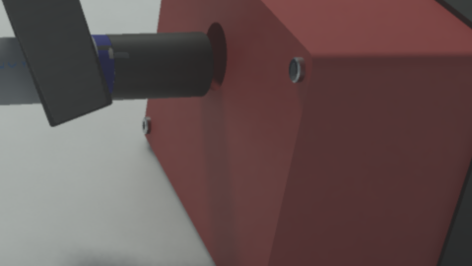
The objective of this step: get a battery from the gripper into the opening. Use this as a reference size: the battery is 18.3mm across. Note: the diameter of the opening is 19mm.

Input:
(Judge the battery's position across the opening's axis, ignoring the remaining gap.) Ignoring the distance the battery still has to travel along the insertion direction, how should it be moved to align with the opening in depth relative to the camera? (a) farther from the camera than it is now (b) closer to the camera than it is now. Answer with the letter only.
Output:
b
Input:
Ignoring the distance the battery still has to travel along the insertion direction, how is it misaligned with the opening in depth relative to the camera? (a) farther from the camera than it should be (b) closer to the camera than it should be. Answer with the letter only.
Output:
a
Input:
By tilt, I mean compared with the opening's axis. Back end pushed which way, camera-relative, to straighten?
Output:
Away from the camera.
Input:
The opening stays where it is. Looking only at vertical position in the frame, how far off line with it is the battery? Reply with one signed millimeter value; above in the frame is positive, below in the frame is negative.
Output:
-2.0 mm
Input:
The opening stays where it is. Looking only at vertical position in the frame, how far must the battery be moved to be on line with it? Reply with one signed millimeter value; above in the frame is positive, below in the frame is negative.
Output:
+2.0 mm
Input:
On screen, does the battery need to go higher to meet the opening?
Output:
Yes
